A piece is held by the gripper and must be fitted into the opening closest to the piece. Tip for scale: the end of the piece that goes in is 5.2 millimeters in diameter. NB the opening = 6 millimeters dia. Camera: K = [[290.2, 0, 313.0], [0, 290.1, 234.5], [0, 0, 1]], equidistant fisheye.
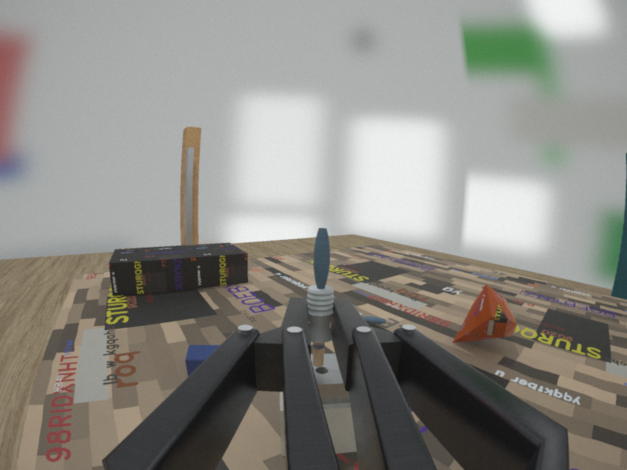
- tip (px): [318, 364]
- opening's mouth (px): [321, 370]
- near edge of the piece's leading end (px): [317, 367]
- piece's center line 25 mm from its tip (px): [319, 315]
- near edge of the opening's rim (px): [321, 373]
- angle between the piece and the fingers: 90 degrees
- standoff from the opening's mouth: 5 mm
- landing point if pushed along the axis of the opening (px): [317, 372]
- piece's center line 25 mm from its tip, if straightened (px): [320, 316]
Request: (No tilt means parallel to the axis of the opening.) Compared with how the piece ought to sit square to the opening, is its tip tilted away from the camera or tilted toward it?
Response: Toward it
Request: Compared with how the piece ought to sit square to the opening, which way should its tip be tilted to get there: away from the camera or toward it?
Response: Away from the camera
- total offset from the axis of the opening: 3 mm
